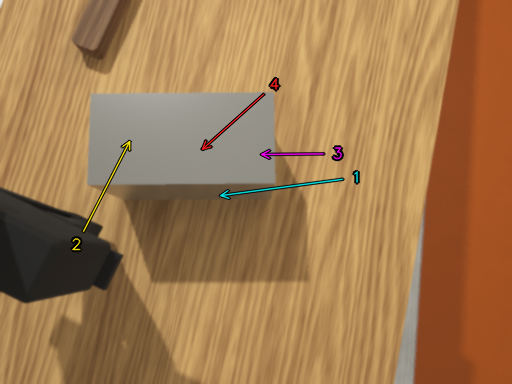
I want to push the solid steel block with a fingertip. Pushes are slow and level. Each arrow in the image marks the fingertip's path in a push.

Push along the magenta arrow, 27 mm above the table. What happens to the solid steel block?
It slides along with almost no turn.
